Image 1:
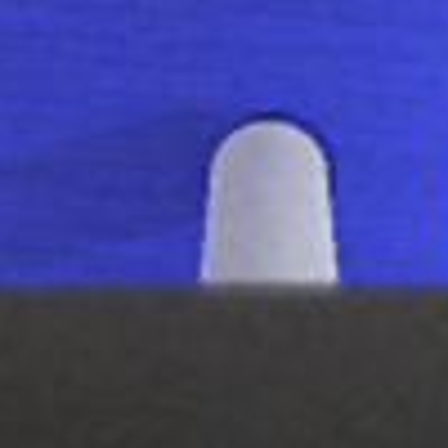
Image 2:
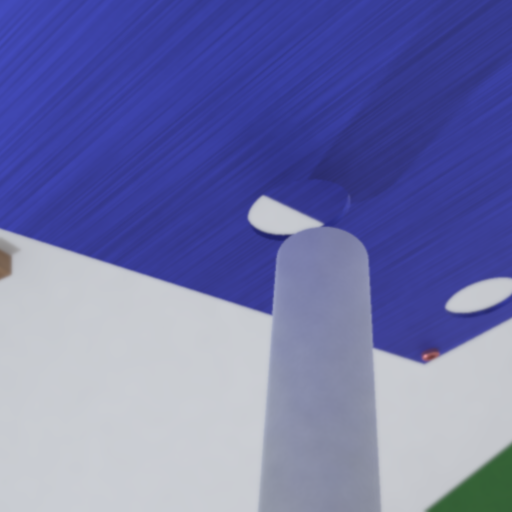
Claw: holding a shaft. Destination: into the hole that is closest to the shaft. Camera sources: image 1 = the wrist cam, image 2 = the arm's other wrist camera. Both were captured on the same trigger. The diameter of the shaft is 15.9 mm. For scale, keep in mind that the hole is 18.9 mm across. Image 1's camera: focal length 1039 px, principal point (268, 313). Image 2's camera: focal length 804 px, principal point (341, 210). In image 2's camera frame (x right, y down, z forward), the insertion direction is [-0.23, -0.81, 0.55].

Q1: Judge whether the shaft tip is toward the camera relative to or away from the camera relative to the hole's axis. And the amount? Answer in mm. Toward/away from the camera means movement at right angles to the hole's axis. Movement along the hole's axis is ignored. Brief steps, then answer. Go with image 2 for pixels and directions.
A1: Tip at (322, 254), hole at (299, 211)
Gap along the axis ≈ 9.8 mm
Pushed straight in, it lands at (310, 209)
Its miss has a component of 1.0 px away from the camera
Scale that way ≈ 3.05 px/mm
Offset = 1.0 / 3.05 = 0.3 mm
Answer: 0.3 mm away
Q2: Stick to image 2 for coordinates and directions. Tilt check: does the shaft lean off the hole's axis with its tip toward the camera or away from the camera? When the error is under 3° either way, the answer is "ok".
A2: Away
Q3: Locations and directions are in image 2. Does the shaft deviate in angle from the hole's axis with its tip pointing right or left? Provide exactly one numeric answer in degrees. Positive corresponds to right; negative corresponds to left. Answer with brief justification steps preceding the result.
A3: Tip at (322, 254)
30 mm back along its center line: (321, 393)
If it were straight, that would be at (364, 416)
The difference has a component of 35.9 px left
At about 6.64 px/mm, that's 35.9 / 6.64 = 5.4 mm
Its tail end leans asin(5.4 / 30) = 10° that way, so its tip points right
Answer: 10
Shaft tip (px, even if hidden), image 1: (268, 170)
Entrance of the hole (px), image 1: (274, 174)
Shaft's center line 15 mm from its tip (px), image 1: (268, 220)
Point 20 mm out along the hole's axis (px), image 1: (282, 188)
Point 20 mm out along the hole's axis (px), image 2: (323, 307)
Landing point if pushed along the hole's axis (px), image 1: (265, 164)
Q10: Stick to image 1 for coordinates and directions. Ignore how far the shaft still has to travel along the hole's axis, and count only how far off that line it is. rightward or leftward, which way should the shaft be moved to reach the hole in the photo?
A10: rightward
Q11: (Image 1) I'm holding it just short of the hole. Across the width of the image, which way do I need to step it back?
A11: To the right.
